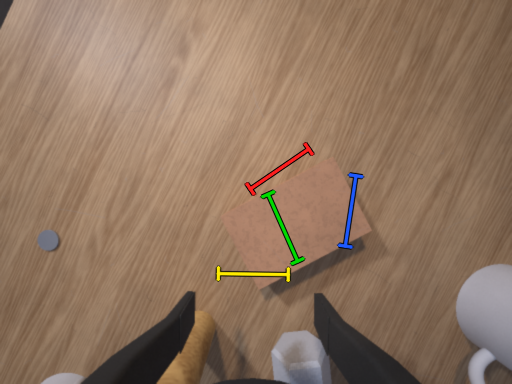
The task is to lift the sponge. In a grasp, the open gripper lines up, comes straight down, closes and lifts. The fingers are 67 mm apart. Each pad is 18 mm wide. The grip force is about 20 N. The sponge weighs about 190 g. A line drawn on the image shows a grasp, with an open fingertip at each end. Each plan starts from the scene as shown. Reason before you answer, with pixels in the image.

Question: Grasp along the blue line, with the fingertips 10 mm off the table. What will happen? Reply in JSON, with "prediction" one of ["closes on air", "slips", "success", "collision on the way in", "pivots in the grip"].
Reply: Open fingertips: [345, 246] and [355, 175]
Way in: clear.
The fingers overlap it by 21 mm from their tips.
They meet a corner or a slope.
That's too steep for friction to hold.
Answer: {"prediction": "slips"}

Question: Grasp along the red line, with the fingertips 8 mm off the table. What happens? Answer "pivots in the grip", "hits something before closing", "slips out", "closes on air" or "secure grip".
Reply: Open fingertips: [250, 188] and [308, 149]
Way in: a finger hits the sponge at [251, 200].
Answer: hits something before closing
